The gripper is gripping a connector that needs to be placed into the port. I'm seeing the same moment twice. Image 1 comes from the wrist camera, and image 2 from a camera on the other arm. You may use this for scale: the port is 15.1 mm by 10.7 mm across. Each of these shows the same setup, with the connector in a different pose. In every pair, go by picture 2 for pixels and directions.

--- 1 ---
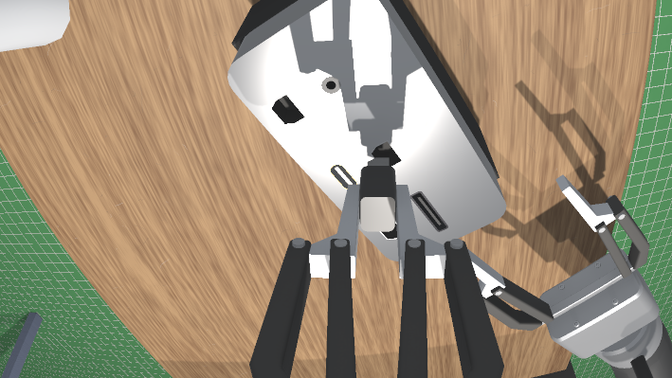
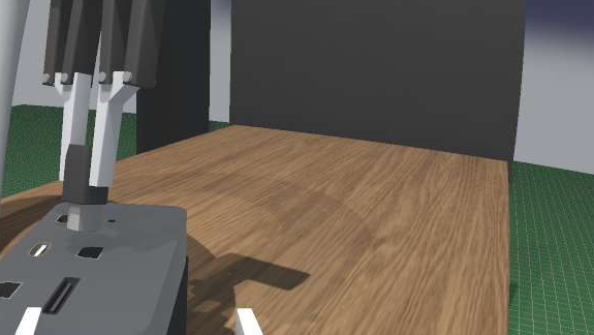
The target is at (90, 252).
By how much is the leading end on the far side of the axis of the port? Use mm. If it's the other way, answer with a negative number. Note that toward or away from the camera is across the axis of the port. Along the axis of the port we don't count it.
2.7

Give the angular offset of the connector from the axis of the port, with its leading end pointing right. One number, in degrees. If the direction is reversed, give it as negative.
-7

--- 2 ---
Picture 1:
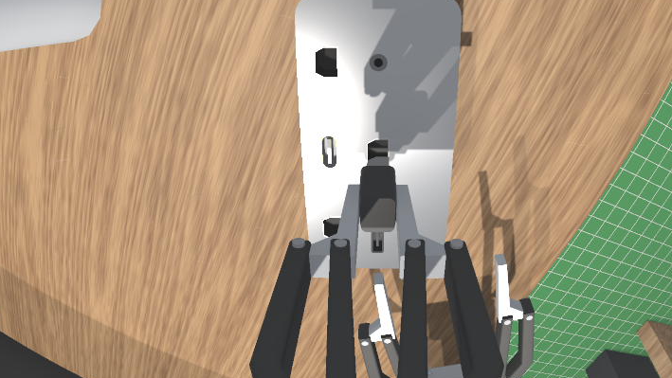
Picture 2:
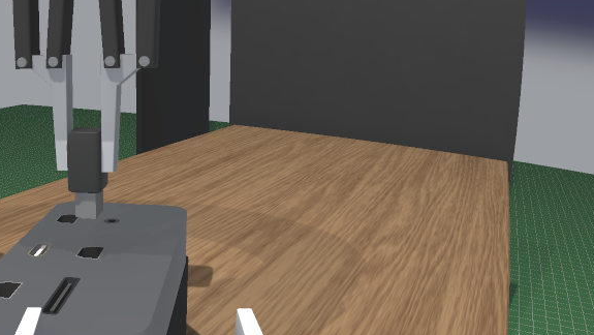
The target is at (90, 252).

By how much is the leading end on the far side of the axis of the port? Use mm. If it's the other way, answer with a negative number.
0.0

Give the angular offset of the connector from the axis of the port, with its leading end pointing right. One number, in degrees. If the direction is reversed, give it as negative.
0

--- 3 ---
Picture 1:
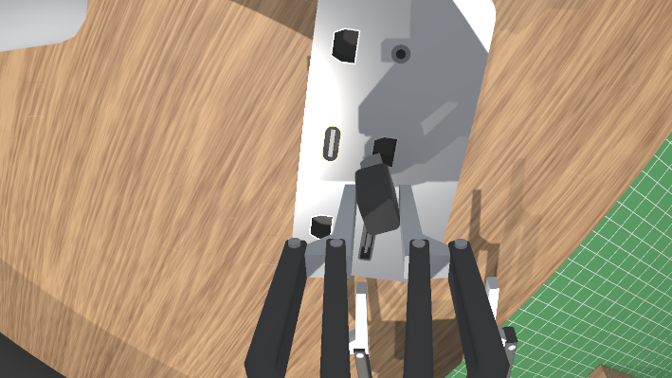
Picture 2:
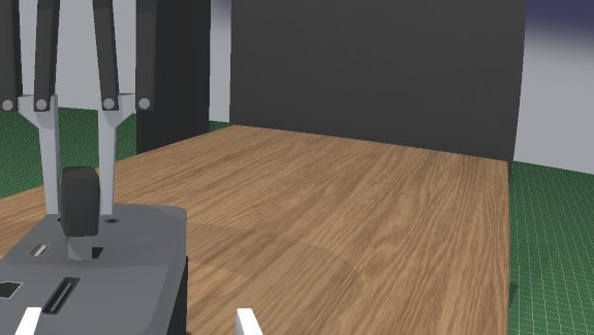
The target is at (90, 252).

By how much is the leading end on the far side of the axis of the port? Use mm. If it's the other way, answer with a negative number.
-7.2

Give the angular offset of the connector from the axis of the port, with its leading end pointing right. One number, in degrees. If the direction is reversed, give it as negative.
-4

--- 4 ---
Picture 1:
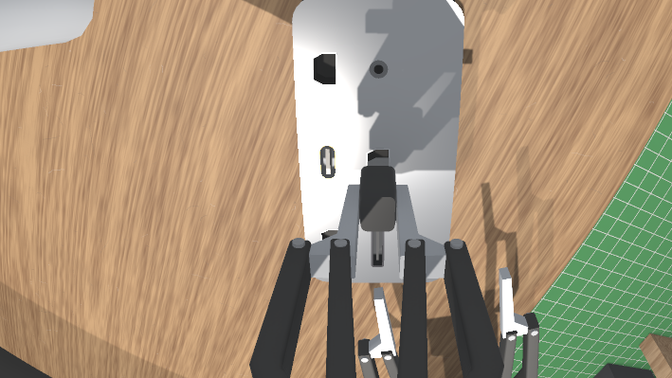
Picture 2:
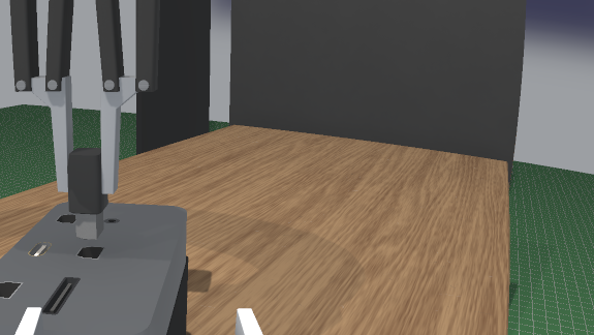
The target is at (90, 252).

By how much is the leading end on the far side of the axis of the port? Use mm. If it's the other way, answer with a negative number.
0.0

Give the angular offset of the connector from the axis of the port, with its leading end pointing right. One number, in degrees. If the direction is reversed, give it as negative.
0

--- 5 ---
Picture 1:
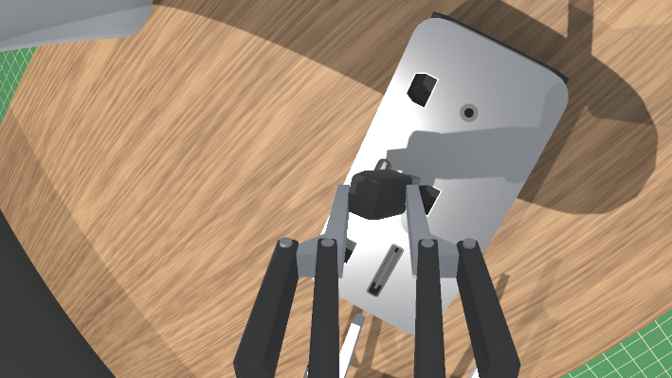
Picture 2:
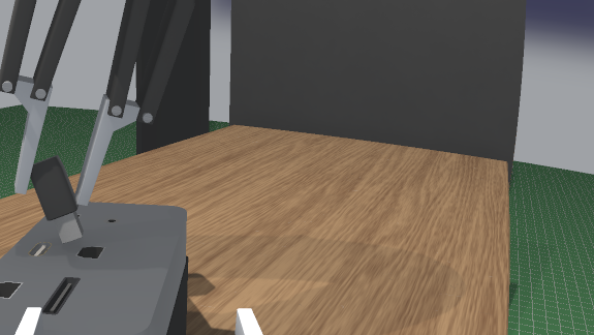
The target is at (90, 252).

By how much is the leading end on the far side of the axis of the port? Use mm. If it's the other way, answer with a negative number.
5.1

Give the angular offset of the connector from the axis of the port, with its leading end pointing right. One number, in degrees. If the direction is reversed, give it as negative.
19

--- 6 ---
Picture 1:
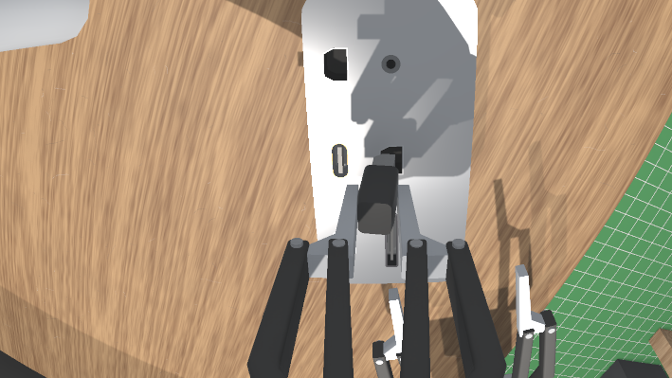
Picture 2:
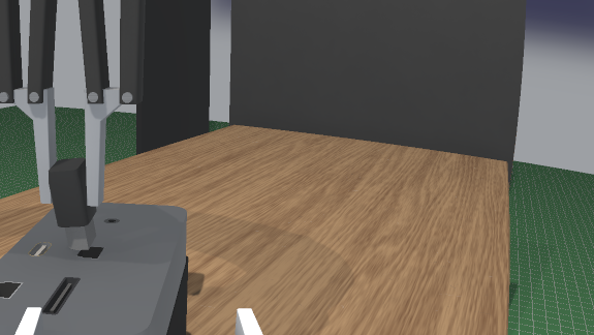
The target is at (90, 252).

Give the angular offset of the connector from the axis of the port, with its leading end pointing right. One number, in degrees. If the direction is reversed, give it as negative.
8
